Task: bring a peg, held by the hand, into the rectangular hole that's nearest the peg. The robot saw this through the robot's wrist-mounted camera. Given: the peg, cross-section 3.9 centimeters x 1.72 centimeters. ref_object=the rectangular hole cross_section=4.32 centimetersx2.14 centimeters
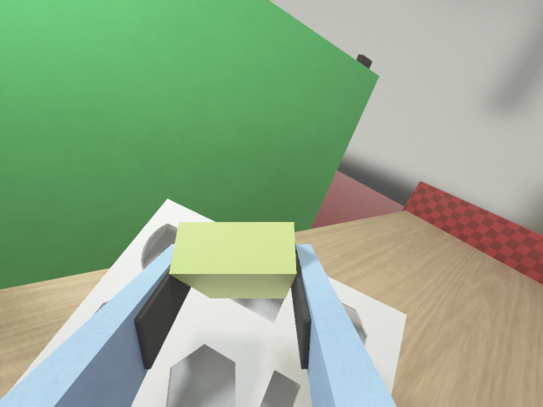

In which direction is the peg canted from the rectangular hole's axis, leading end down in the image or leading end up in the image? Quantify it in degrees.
up, 1°
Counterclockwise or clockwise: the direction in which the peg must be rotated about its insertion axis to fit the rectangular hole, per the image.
clockwise
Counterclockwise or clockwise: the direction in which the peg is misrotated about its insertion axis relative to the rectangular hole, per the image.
counterclockwise
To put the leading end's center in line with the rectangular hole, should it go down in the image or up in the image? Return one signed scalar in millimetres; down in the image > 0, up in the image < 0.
-0.8
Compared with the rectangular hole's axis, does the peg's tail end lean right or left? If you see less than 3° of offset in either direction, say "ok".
ok
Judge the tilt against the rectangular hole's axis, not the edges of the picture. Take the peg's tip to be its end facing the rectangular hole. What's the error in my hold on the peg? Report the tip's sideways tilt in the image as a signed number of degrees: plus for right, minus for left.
2°
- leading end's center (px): (248, 281)
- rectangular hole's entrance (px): (251, 290)
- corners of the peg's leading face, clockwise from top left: (213, 264), (284, 264), (285, 298), (209, 298)
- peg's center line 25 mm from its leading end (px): (244, 270)
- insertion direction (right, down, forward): [-0.04, 0.48, 0.87]
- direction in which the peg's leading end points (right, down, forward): [0.00, 0.47, 0.88]
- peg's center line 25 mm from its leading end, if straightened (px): (246, 269)
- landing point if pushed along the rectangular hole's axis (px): (250, 291)
